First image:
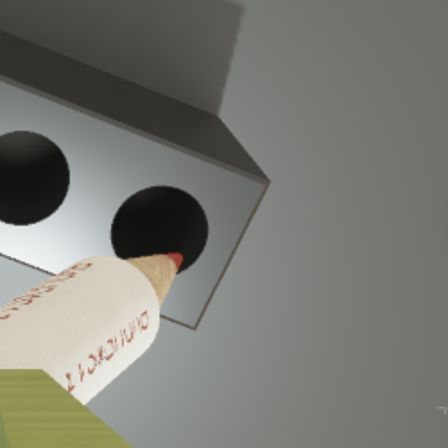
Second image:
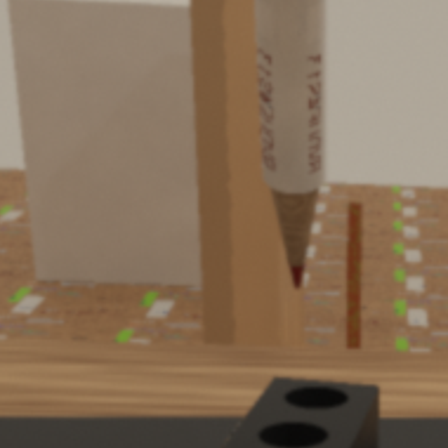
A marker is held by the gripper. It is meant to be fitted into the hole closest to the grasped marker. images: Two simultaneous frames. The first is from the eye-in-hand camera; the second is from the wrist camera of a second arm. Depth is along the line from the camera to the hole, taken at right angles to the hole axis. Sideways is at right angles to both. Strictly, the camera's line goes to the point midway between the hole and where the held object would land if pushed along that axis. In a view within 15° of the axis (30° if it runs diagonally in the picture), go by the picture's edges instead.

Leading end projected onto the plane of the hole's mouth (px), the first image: (154, 205)
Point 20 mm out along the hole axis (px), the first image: (172, 264)
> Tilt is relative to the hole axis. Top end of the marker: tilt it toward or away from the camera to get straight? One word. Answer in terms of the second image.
away
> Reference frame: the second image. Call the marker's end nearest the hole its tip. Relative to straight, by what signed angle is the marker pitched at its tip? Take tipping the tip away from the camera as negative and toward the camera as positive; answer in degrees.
-24°
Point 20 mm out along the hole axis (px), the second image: (316, 332)
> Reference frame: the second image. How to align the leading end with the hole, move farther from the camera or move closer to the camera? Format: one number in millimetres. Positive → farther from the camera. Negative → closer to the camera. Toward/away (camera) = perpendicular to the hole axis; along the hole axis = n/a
2.0
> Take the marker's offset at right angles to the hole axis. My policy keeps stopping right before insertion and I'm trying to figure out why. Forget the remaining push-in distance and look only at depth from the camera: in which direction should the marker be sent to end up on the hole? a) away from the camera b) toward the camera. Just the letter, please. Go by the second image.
a
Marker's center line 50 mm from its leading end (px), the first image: (72, 334)
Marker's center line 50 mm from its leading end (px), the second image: (293, 130)
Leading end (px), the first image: (177, 257)
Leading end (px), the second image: (297, 287)
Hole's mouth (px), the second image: (316, 397)
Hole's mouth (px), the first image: (159, 232)
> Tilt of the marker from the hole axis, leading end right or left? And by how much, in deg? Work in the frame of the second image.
0 degrees
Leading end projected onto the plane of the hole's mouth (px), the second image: (298, 399)
